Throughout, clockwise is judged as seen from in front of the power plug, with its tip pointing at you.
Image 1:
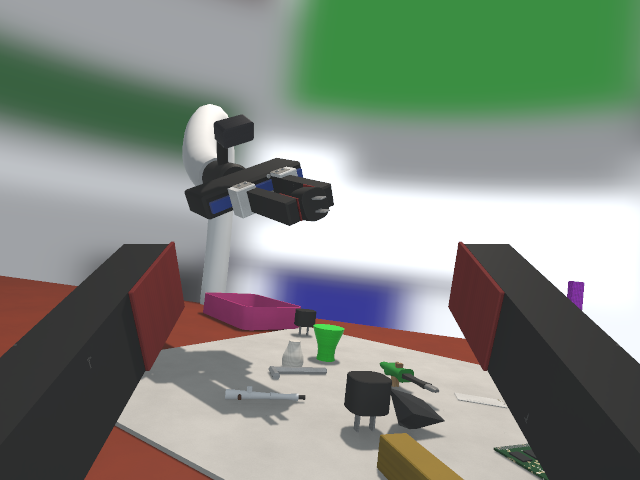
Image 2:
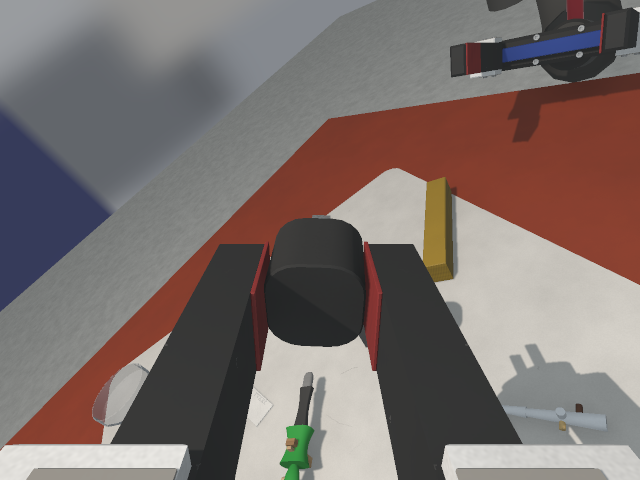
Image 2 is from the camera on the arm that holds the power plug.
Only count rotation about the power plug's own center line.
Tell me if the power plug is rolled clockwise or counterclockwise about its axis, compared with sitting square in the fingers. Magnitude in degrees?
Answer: 0°
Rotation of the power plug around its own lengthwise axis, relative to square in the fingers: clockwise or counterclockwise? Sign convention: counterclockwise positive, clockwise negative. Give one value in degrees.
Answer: 0
